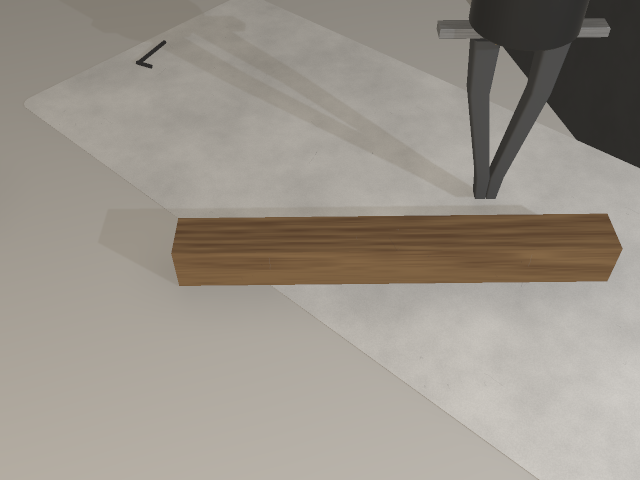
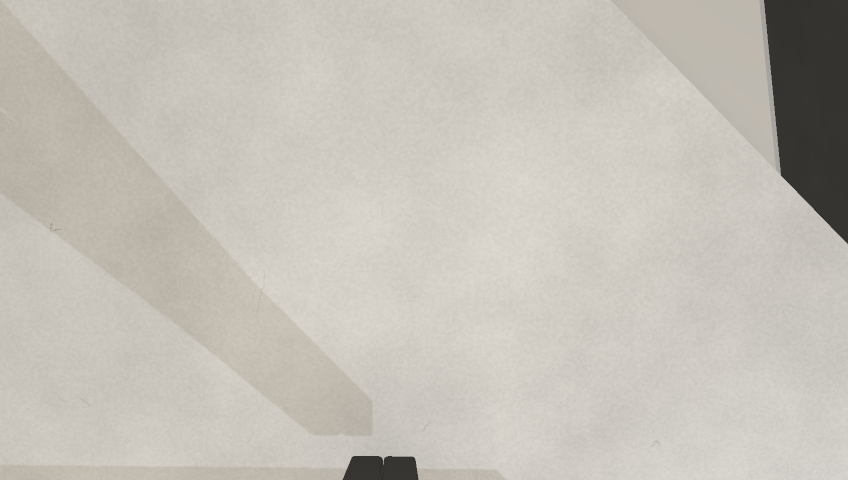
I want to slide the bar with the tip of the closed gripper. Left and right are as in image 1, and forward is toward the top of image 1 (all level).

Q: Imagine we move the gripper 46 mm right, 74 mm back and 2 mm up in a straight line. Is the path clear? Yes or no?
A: No
